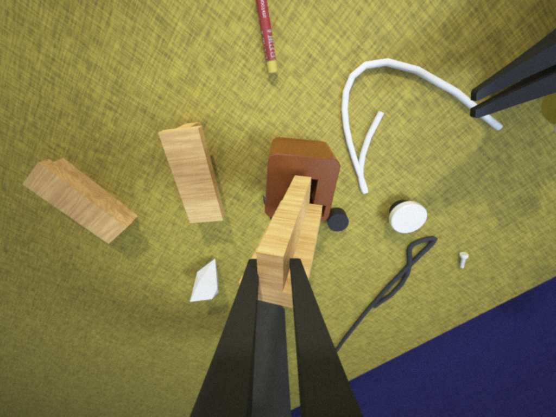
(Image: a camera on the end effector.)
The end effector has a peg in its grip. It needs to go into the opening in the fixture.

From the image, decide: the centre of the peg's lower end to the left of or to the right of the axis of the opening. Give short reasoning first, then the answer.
Tip at [301, 195], opening at [306, 197]
Gap along the axis ≈ 8.7 mm
Pushed straight in, it lands at [301, 191]
Its miss has a component of 4.6 px to the left
Scale that way ≈ 1.08 px/mm
Offset = 4.6 / 1.08 = 4.3 mm
Answer: Left
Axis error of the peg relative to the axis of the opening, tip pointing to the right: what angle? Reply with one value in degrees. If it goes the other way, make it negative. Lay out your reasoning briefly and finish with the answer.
Tip at [301, 195]
50 mm back along its center line: [289, 227]
If it were straight, that would be at [306, 227]
The difference has a component of 16.4 px to the left
At about 1.4 px/mm, that's 16.4 / 1.4 = 11.7 mm
Its rear end leans asin(11.7 / 50) = 14° that way, so its tip points to the right
Answer: +14
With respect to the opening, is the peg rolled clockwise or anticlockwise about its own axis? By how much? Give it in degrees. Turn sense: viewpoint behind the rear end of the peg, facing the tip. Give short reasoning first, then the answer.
Across its tip, its midline runs from [281, 193] to [323, 198]
Matched to the opening, that would run from [281, 191] to [323, 200]
So it's rolled about 5° anticlockwise
Answer: 5° anticlockwise
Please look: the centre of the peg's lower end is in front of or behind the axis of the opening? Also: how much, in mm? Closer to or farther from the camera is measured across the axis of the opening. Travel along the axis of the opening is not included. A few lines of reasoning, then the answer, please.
Tip at [301, 195], opening at [306, 197]
Gap along the axis ≈ 8.7 mm
Pushed straight in, it lands at [301, 191]
Its miss has a component of 7.0 px toward the viewer
Scale that way ≈ 0.95 px/mm
Offset = 7.0 / 0.95 = 7.4 mm
Answer: 7.4 mm in front
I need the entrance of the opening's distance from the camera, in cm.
22.2 cm
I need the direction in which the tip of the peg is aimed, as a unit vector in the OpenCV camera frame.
[0.26, -0.50, 0.82]
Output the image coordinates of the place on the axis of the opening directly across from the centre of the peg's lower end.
[307, 202]
